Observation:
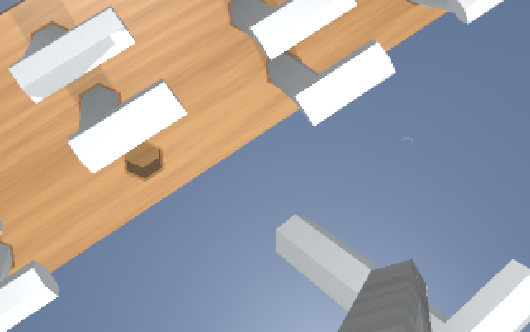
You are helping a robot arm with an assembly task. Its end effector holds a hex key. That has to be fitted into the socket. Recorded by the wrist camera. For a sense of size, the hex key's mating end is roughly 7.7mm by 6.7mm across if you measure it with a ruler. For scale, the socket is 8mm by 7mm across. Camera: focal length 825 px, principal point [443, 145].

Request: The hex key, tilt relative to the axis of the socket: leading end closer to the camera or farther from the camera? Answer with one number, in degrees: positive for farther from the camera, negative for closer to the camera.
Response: -10

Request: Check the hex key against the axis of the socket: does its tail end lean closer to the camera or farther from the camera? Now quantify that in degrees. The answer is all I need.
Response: Farther, 10°

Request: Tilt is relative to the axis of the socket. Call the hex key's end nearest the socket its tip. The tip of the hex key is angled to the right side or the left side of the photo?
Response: It is angled to the left side.

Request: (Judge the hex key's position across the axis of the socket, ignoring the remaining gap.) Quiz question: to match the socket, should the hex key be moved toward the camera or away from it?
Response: Toward it

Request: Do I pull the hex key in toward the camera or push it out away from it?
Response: Pull it in toward the camera, 6 mm.
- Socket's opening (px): [143, 160]
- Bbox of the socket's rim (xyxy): [125, 143, 161, 178]
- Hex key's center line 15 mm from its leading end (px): [342, 272]
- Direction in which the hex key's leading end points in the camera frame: [-0.61, -0.29, 0.73]
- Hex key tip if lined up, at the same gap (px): [161, 252]
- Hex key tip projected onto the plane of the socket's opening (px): [241, 151]
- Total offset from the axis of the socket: 20 mm
